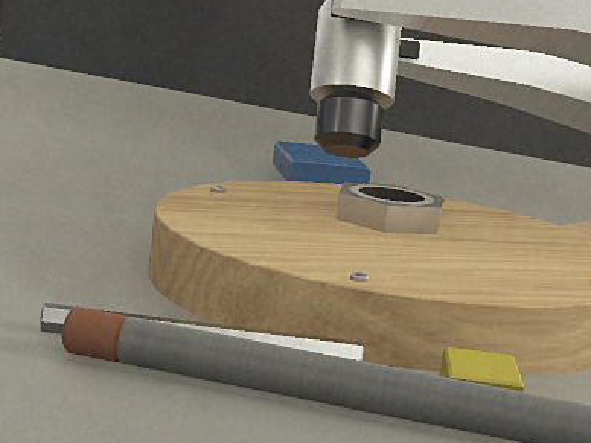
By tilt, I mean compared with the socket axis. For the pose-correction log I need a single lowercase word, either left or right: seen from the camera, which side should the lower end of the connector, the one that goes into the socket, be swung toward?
left
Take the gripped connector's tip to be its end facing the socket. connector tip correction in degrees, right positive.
-2
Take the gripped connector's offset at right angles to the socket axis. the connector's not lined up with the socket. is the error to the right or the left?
to the left
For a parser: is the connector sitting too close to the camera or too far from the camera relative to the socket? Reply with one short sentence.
It is too far from the camera.
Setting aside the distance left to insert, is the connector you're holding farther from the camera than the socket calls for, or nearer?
Farther
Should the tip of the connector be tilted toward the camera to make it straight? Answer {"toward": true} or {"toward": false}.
{"toward": false}
